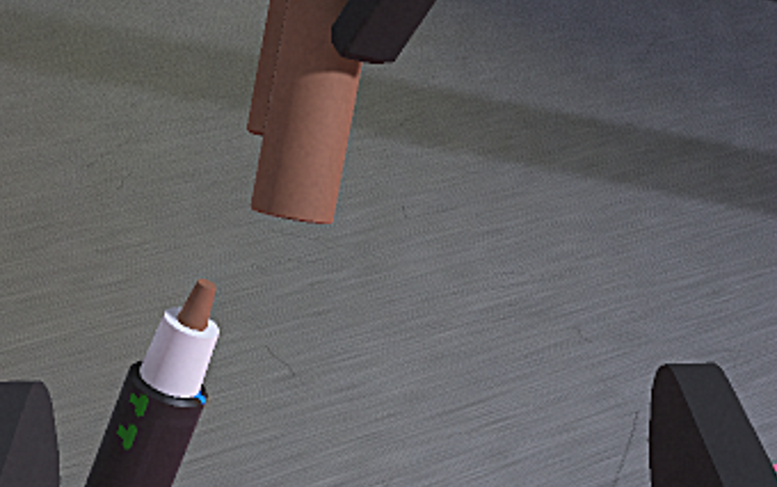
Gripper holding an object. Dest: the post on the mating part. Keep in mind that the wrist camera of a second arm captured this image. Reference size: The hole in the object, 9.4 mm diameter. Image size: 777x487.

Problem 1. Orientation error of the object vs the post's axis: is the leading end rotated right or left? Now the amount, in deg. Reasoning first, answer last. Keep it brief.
Leading end at (291, 216)
20 mm back along its center line: (317, 72)
If it were straight, that would be at (344, 84)
The difference has a component of 29.1 px left
At about 7.43 px/mm, that's 29.1 / 7.43 = 3.9 mm
Its rear end leans asin(3.9 / 20) = 11° that way, so its leading end points right
Final answer: Right, 11°

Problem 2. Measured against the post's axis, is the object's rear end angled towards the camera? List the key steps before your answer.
If it were straight, the object would be seen about 71° from end-on
It's seen about 85° from end-on
Its rear end leans 85 - 71 = 14° away from the camera, so its leading end points towards the camera
Final answer: No

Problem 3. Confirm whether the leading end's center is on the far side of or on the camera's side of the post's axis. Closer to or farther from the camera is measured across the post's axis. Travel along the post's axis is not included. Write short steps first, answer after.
Leading end at (291, 216), post at (207, 283)
Gap along the axis ≈ 11.4 mm
Pushed straight on, it lands at (262, 288)
Its miss has a component of 16.3 px away from the camera
Scale that way ≈ 2.75 px/mm
Offset = 16.3 / 2.75 = 5.9 mm
Final answer: Far side
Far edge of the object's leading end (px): (293, 213)
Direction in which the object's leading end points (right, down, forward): [-0.18, 0.98, 0.04]
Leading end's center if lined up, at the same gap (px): (236, 209)
